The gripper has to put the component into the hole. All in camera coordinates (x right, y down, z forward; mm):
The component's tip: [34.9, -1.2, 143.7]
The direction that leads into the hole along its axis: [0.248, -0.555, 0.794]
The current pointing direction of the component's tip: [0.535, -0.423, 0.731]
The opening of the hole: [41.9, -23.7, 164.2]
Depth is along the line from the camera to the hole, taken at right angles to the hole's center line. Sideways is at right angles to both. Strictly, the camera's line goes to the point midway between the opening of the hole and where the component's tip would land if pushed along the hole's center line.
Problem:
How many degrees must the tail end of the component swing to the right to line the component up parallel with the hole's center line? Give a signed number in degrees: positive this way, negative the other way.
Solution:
+18
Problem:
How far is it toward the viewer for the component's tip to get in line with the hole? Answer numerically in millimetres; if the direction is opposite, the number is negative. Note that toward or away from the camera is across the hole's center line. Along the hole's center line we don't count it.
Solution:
+6.6
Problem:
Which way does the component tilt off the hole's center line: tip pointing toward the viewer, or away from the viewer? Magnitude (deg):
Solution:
5° away
